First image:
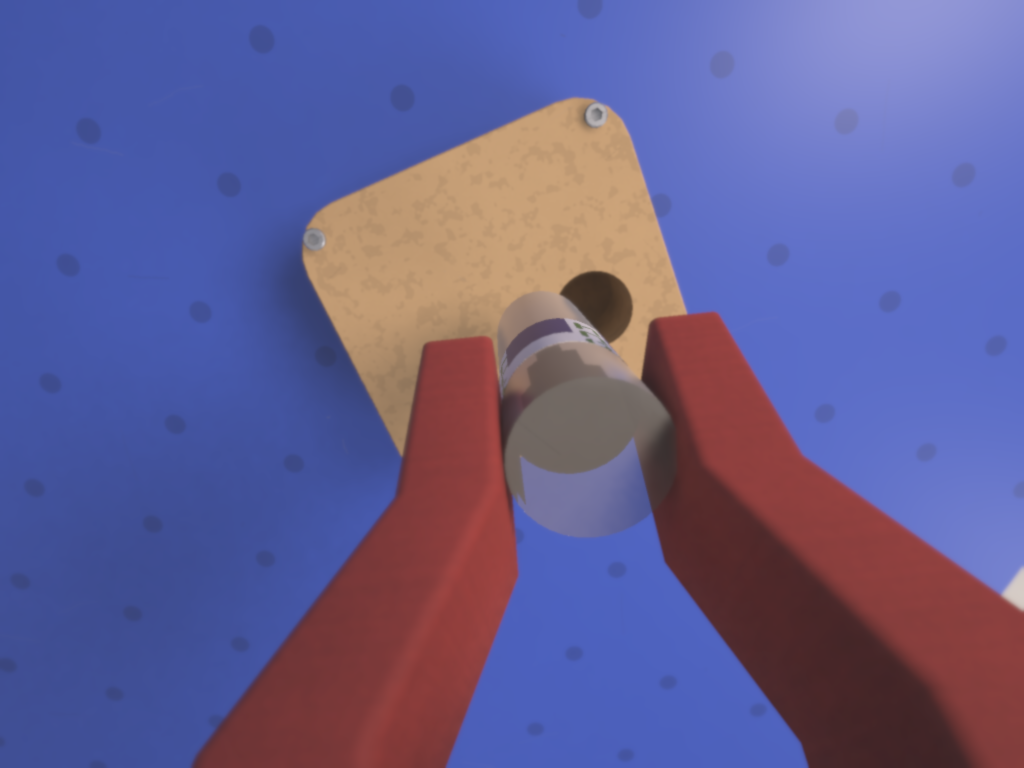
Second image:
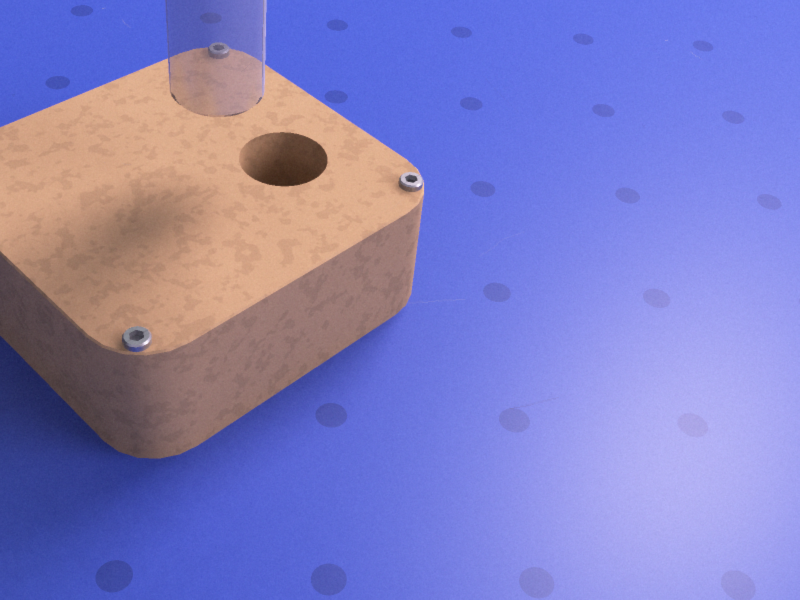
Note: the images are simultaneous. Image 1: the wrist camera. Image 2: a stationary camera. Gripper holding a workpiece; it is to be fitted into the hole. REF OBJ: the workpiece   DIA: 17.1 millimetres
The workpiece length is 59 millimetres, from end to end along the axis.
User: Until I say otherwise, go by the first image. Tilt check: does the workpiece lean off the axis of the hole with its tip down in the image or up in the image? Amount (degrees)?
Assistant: down, 0.4°

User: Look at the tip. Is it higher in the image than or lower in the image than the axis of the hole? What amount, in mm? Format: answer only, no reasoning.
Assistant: lower, 1 mm

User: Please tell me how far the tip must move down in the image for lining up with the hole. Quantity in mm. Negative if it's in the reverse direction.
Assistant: -1

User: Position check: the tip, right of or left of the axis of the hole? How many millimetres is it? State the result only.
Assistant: left, 13 mm

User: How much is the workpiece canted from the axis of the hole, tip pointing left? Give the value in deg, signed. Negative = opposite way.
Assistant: 1.4
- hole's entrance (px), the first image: (594, 310)
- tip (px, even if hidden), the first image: (540, 334)
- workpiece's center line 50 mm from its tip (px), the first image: (578, 427)
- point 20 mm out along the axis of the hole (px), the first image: (609, 328)
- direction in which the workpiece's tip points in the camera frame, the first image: [-0.04, -0.29, 0.96]
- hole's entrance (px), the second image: (283, 158)
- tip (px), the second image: (217, 92)
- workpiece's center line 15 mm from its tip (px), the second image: (216, 19)
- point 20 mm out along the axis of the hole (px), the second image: (284, 73)
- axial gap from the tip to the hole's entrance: 19 mm
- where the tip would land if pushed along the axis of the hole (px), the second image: (220, 174)
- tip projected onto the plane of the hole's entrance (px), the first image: (535, 316)

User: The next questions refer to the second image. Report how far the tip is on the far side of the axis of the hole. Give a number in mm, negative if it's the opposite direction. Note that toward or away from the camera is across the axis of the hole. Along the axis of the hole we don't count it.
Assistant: -5

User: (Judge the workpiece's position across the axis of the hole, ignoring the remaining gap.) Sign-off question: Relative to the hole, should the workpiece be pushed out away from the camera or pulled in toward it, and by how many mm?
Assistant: Out away from the camera, 5 mm
